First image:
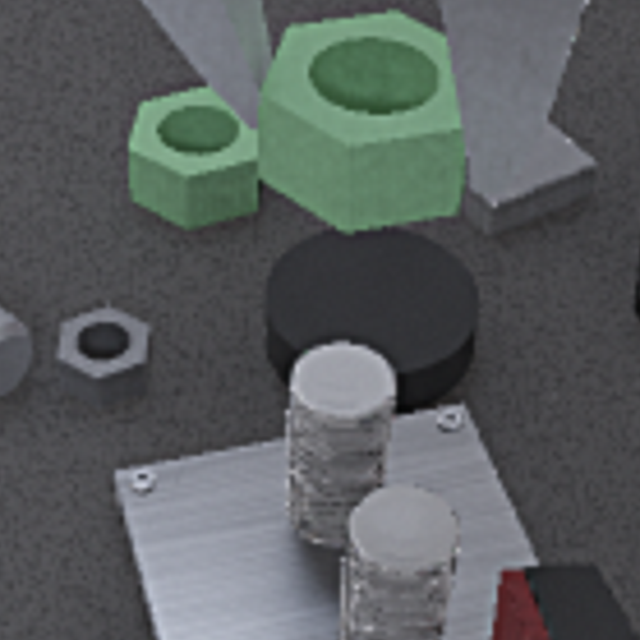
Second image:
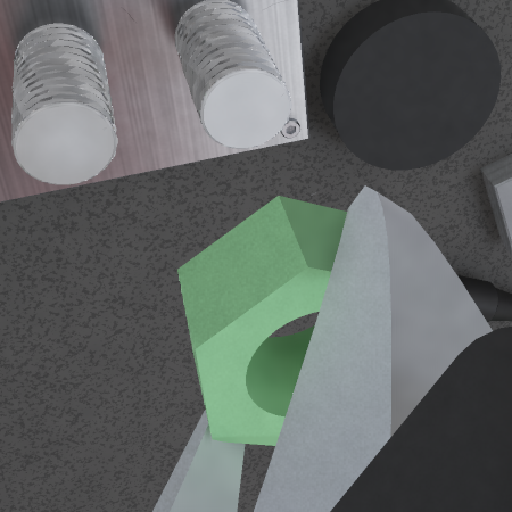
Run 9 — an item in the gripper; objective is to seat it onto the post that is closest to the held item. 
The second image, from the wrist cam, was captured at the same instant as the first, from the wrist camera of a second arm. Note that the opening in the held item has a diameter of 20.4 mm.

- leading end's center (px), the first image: (369, 161)
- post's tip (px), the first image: (343, 378)
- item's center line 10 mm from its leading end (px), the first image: (372, 111)
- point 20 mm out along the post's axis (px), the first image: (348, 299)
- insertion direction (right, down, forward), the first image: [0.05, 0.74, 0.67]
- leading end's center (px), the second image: (287, 287)
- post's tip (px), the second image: (247, 111)
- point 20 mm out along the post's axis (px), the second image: (268, 162)
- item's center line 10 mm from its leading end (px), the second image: (304, 331)
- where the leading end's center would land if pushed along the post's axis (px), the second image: (224, 117)
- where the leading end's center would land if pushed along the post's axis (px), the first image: (353, 396)
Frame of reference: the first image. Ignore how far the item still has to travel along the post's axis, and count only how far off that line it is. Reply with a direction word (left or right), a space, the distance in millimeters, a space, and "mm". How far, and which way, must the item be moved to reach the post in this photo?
left 2.0 mm
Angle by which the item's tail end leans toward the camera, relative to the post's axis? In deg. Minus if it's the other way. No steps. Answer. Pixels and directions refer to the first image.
0
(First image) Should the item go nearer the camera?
No
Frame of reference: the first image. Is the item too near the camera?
Yes
